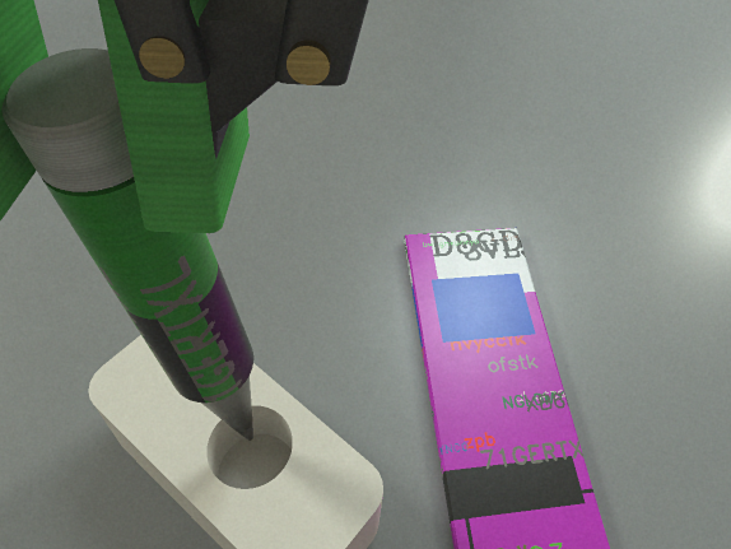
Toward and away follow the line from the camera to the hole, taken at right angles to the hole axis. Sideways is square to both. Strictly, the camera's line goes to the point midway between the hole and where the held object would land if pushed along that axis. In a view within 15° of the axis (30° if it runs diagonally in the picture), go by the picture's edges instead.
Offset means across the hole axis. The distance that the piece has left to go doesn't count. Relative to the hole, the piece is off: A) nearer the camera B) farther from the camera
B
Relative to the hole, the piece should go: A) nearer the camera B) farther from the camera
A
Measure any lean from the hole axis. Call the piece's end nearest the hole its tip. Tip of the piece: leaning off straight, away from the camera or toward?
Toward
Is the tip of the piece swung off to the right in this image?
Yes.
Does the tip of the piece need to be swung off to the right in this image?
No.
